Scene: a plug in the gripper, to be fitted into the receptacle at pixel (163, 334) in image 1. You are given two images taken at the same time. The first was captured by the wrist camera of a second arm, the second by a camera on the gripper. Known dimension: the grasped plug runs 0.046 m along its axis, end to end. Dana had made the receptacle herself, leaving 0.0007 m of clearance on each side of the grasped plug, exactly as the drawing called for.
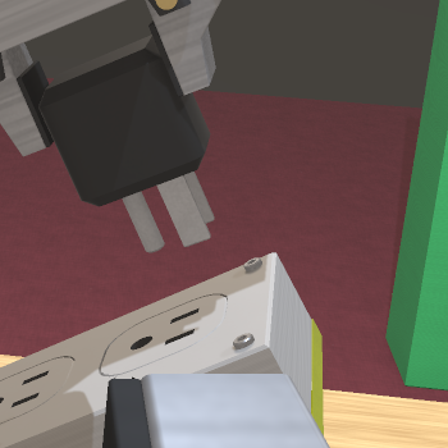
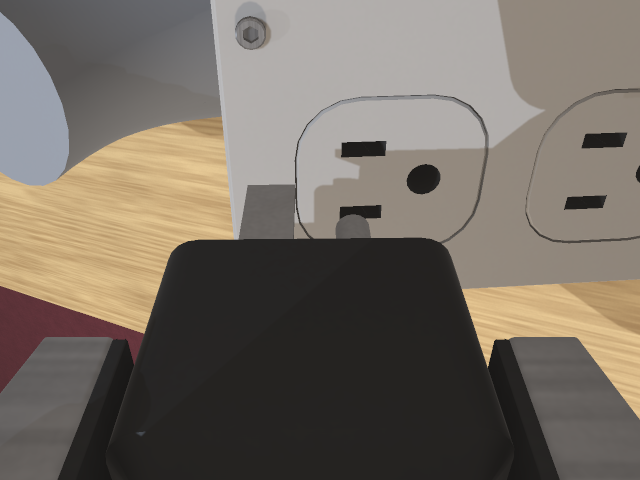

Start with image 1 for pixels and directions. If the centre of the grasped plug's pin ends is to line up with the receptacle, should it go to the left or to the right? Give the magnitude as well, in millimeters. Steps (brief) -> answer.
Tip at (179, 240), receptacle at (163, 334)
Gap along the axis ≈ 21.0 mm
Pushed straight in, it lands at (221, 318)
Its miss has a component of 58.7 px to the right
Scale that way ≈ 4.24 px/mm
Offset = 58.7 / 4.24 = 13.8 mm
Answer: 13.8 mm left
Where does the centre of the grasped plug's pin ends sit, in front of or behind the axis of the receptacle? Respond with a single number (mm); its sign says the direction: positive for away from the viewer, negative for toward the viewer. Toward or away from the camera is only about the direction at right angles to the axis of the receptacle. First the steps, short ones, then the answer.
Image 1: tip at (179, 240), receptacle at (163, 334)
Image 2: tip at (310, 227), receptacle at (390, 180)
Let g be the gap along the axis, d the offset away from image 1's camera, and s the offset to the right in image 1
s ≈ 13.8 mm
In image 1 it looks 17.0 mm out along the axis: 0.95 g + 0.31 d - 0.01 s = 17.0
In image 2 it looks 2.0 mm out along the axis: 0.52 g + 0.85 d - 0.1 s = 2.0
Solving: g = 20.9 mm, d = -8.8 mm
Answer: -8.8
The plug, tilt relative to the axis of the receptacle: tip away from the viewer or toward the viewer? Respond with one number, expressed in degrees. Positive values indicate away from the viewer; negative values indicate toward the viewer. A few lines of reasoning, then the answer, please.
Tip at (179, 240)
30 mm back along its center line: (127, 123)
If it were straight, that would be at (118, 127)
The difference has a component of 0.4 px toward the viewer
At about 0.71 px/mm, that's 0.4 / 0.71 = 0.6 mm
Its back end leans asin(0.6 / 30) = 1° that way, so its tip points away from the viewer
Answer: +1
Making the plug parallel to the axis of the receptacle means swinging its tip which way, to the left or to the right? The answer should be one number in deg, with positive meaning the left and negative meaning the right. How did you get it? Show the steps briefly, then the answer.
Tip at (179, 240)
30 mm back along its center line: (127, 123)
If it were straight, that would be at (118, 127)
The difference has a component of 9.1 px to the right
At about 4.43 px/mm, that's 9.1 / 4.43 = 2.1 mm
Its back end leans asin(2.1 / 30) = 4° that way, so its tip points to the left
Answer: -4
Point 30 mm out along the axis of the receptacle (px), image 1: (104, 227)
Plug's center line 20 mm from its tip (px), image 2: (310, 325)
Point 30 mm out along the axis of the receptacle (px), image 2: (431, 290)
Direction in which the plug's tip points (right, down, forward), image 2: [-0.02, -0.57, 0.82]
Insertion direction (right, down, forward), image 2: [-0.09, -0.57, 0.81]
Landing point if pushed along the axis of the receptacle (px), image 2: (301, 158)
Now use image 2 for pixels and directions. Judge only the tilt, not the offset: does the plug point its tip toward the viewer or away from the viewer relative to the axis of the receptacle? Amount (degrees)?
1 degree away
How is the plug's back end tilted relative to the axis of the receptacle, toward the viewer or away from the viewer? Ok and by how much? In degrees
1 degree toward
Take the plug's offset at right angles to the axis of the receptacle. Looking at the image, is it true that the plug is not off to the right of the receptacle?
Yes
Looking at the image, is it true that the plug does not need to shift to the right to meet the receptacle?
No
